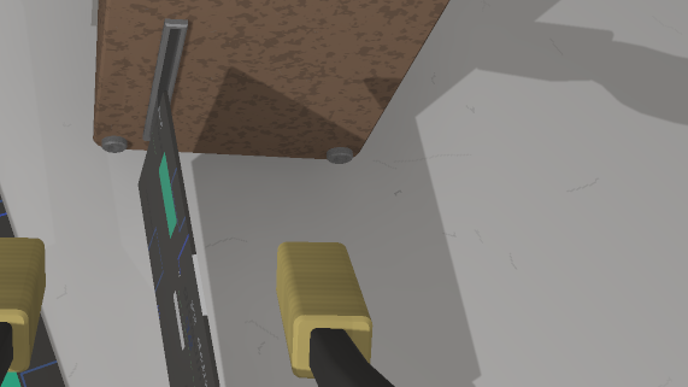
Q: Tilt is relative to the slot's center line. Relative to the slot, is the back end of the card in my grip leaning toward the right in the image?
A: Yes

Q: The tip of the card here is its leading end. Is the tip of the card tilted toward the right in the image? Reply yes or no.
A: no

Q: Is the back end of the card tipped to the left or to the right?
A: right

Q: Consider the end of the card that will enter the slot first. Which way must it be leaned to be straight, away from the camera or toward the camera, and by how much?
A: Away from the camera, 3°

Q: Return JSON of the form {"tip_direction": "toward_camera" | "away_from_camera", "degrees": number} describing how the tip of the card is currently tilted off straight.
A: {"tip_direction": "toward_camera", "degrees": 3}

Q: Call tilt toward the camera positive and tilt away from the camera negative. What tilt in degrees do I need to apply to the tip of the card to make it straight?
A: -3°

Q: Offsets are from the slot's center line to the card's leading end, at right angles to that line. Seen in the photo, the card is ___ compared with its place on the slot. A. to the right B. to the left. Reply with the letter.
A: B

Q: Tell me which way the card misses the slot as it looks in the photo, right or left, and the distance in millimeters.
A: Left, 3 millimeters

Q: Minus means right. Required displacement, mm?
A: -3 mm
